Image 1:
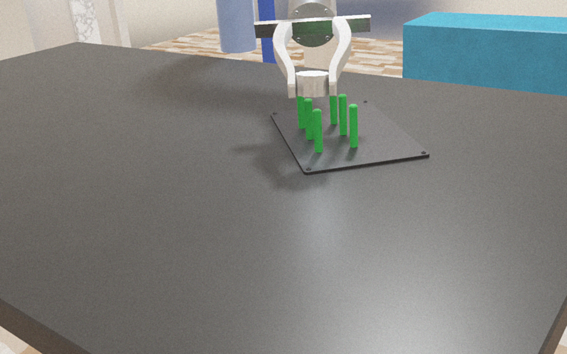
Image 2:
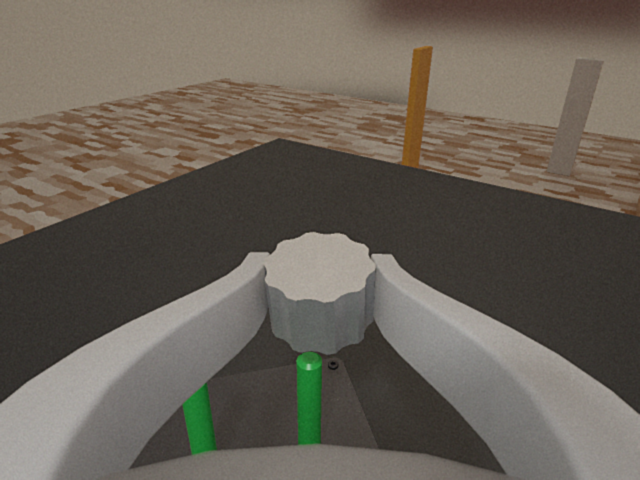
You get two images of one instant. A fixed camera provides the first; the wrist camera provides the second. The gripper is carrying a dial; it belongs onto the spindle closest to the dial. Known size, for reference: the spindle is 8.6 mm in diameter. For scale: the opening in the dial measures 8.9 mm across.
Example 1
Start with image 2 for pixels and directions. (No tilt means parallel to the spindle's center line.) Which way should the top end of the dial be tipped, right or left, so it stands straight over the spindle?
It should be tipped right.
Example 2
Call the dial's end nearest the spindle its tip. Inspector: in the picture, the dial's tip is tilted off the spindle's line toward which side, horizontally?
Right
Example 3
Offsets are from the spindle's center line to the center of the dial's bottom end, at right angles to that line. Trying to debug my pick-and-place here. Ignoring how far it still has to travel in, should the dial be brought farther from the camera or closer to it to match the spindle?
Closer
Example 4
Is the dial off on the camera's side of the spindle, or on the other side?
the other side
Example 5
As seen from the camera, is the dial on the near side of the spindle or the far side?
far
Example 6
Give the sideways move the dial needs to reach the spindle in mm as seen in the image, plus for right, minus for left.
-3.8 mm
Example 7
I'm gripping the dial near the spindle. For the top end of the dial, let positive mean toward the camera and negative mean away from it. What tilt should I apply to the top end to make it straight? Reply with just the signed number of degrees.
-6
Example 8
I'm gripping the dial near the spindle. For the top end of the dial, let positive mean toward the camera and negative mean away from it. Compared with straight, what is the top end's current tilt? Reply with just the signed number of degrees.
6
